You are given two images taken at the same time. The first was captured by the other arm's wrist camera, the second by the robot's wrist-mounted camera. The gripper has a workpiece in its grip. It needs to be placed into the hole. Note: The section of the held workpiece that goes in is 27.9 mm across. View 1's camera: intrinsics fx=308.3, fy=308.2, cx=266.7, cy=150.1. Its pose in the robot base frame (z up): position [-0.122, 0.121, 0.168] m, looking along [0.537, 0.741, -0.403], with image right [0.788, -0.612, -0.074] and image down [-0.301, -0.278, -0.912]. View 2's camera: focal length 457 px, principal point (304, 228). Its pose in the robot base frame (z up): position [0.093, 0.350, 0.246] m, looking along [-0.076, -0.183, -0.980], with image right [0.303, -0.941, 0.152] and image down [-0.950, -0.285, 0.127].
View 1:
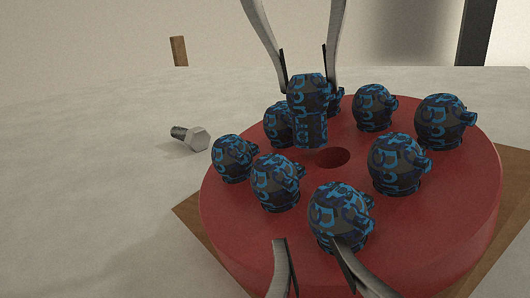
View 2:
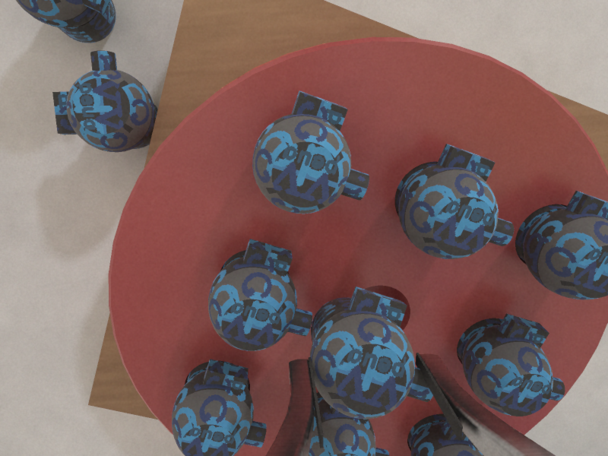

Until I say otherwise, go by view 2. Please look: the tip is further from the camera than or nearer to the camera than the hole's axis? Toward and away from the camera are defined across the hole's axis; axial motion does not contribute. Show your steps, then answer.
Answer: View 2: tip at (343, 330), hole at (377, 315)
View 1: tip at (310, 144), hole at (331, 157)
Let g be the gap along the axis, d the offset away from view 2's camera, and s the offset to the right in view 2
s ≈ -15.5 mm
In view 2 it looks 0.7 mm out along the axis: 0.56 g + 0.82 d + 0.05 s = 0.7
In view 1 it looks 13.6 mm out along the axis: 0.81 g - 0.58 d - 0.09 s = 13.6
Solving: g = 11.0 mm, d = -5.7 mm
Answer: Nearer

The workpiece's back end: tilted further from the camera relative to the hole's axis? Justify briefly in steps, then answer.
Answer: Tip at (343, 330)
50 mm back along its center line: (367, 372)
If it were straight, that would be at (368, 420)
The difference has a component of 39.8 px nearer to the camera
At about 2.56 px/mm, that's 39.8 / 2.56 = 15.5 mm
Its back end leans asin(15.5 / 50) = 18° that way, so its tip points further from the camera
Answer: No

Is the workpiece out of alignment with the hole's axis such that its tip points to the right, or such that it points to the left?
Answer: Left

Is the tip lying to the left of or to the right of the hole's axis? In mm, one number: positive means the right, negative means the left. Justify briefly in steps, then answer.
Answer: Tip at (343, 330), hole at (377, 315)
Gap along the axis ≈ 11.0 mm
Pushed straight in, it lands at (340, 316)
Its miss has a component of 35.3 px to the left
Scale that way ≈ 2.28 px/mm
Offset = 35.3 / 2.28 = 15.5 mm
Answer: -15.5
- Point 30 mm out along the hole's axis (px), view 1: (325, 125)
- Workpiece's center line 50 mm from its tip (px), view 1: (306, 81)
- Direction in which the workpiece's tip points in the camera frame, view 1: [0.10, 0.96, 0.28]
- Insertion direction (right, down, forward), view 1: [0.26, 0.81, 0.52]
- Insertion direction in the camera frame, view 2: [-0.07, -0.36, 0.93]
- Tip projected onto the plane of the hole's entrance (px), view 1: (313, 154)
